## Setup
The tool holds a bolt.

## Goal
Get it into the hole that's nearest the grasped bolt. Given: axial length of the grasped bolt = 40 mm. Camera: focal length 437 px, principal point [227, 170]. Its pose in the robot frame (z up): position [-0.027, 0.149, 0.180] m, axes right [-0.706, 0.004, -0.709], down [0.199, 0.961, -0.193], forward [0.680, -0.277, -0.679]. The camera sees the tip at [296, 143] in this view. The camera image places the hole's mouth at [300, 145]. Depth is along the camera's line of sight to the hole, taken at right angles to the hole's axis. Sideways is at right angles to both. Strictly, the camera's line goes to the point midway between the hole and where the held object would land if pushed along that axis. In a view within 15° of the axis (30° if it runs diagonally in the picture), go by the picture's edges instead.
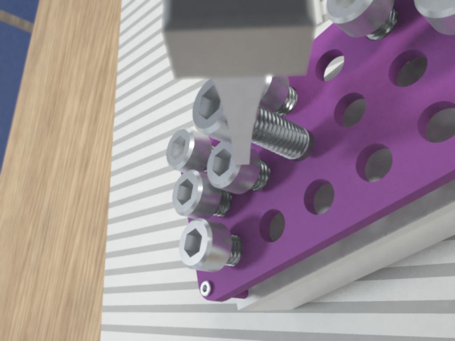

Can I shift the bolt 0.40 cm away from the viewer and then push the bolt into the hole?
Yes. It's already straight, so go ahead.

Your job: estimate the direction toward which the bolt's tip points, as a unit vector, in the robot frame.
[-0.03, 0.08, -1.00]

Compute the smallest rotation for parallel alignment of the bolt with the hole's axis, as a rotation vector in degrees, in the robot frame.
[0, 0, 0]

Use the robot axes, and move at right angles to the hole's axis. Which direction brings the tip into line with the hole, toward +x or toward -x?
+x
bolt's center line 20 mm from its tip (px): [257, 124]
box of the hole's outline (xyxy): [287, 129, 314, 161]
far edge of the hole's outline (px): [289, 140]
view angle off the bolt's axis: 43 degrees
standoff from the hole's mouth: 0.65 cm
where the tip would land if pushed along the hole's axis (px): [308, 149]
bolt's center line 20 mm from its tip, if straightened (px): [257, 124]
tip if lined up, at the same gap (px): [289, 139]
